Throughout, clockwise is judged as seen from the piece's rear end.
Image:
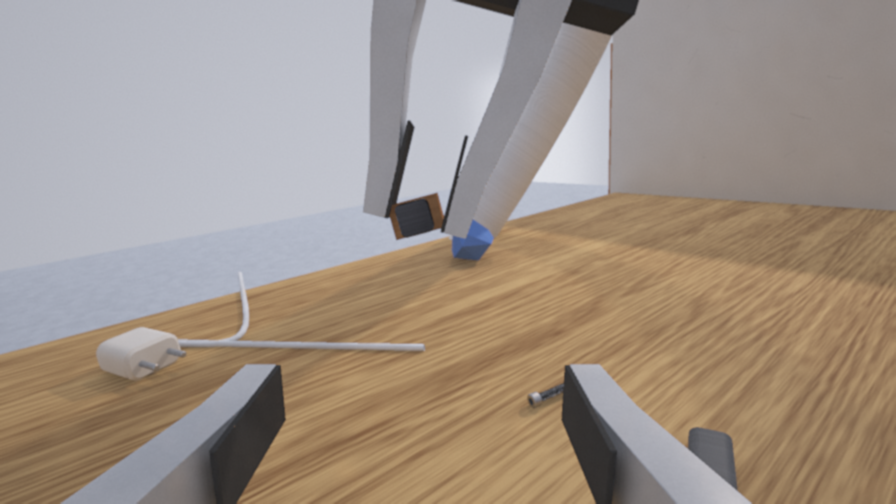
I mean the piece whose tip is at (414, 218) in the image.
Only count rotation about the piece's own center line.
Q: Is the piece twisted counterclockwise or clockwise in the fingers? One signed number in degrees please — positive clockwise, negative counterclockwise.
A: 29
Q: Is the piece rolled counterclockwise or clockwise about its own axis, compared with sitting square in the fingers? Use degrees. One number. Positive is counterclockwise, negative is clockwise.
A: -29
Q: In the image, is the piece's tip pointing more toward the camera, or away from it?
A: Toward
